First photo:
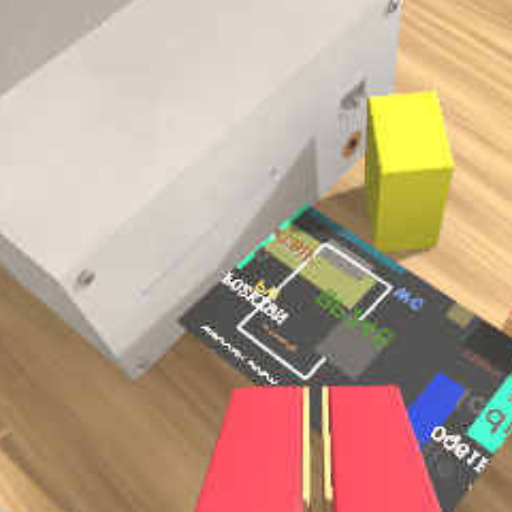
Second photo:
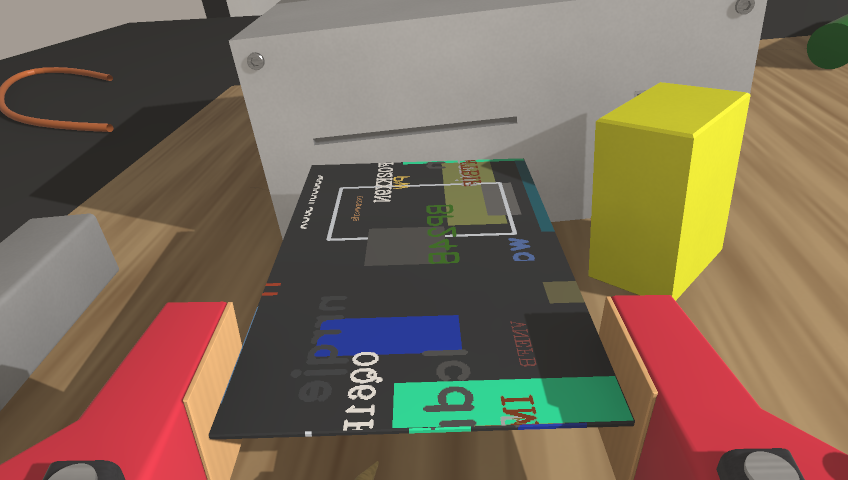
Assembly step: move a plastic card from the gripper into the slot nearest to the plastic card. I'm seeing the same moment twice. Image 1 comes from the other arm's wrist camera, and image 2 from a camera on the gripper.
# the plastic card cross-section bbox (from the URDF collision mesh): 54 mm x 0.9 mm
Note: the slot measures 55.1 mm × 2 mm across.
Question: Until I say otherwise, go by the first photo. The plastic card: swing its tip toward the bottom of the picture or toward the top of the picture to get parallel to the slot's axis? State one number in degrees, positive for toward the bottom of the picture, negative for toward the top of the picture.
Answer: 0
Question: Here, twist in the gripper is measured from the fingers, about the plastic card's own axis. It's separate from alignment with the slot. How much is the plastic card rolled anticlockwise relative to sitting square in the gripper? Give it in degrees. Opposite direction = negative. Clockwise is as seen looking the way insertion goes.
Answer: 1
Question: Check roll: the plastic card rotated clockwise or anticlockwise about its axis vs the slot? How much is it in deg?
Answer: 5° clockwise
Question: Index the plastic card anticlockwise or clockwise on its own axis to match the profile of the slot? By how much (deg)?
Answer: 5° anticlockwise
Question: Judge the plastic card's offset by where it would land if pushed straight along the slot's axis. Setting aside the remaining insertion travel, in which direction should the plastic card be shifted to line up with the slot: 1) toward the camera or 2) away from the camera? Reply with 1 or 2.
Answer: 1
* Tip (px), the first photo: (244, 259)
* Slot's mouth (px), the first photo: (212, 230)
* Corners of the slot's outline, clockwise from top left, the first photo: (142, 292), (274, 169), (274, 173), (144, 296)
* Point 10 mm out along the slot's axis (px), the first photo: (237, 248)
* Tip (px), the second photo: (417, 163)
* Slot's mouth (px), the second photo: (414, 130)
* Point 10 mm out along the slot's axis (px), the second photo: (414, 144)
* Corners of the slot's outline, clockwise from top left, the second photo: (314, 138), (515, 116), (515, 123), (315, 145)
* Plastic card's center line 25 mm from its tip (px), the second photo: (418, 208)
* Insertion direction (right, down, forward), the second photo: [-0.01, -0.51, 0.86]
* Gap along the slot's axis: 11.7 mm
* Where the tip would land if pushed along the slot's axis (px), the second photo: (417, 146)
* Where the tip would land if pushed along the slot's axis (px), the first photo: (215, 238)
